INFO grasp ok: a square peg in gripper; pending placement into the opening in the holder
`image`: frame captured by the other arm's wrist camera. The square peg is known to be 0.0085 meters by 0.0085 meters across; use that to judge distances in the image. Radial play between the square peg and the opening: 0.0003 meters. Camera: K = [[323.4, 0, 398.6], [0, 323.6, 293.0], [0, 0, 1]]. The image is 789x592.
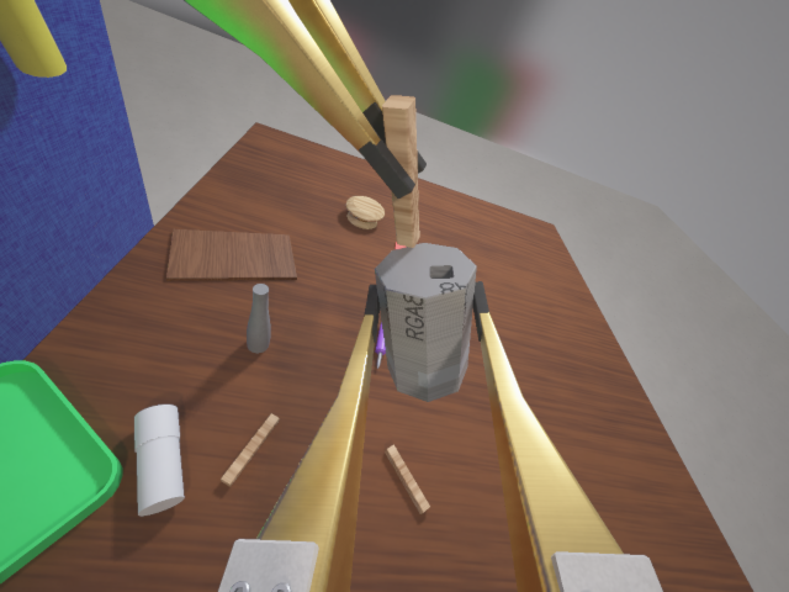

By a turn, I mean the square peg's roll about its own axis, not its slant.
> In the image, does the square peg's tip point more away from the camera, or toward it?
Away
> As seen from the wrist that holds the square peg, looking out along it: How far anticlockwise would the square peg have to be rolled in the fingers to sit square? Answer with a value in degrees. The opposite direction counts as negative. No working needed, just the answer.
0
